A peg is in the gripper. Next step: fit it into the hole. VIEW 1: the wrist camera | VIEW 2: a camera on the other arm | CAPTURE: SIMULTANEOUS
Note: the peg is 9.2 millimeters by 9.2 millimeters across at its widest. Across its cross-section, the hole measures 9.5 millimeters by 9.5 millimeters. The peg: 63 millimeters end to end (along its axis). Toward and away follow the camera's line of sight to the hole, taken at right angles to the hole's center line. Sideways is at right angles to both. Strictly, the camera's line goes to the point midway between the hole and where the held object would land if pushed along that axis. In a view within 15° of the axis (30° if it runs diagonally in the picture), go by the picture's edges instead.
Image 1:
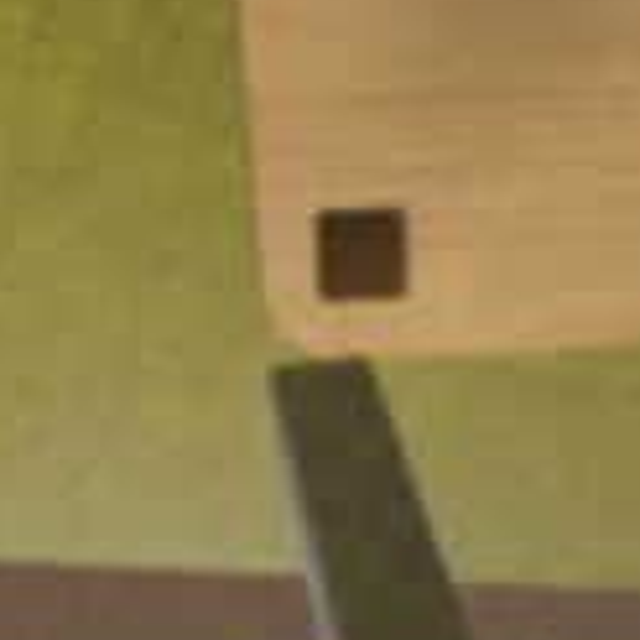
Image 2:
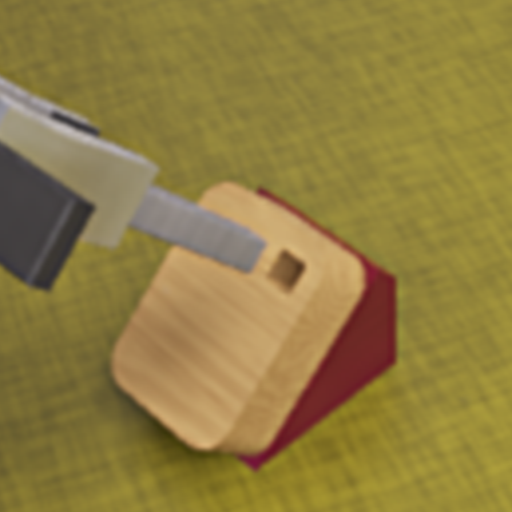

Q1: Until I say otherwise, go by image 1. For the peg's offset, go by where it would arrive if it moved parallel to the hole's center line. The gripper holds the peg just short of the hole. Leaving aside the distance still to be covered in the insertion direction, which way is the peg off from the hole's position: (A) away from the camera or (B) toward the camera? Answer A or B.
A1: A
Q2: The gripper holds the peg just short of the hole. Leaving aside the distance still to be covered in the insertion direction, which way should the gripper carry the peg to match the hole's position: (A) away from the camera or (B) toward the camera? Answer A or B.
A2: B
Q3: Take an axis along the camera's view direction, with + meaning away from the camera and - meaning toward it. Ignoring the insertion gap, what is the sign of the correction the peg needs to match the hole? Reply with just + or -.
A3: -
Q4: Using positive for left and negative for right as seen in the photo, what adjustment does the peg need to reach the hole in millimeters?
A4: -5.4 mm
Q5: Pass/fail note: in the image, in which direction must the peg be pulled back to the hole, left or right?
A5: Right
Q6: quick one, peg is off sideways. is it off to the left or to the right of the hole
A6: to the left
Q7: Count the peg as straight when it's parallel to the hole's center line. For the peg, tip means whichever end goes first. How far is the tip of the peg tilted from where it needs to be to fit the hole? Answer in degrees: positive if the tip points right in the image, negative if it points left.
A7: -5.7°
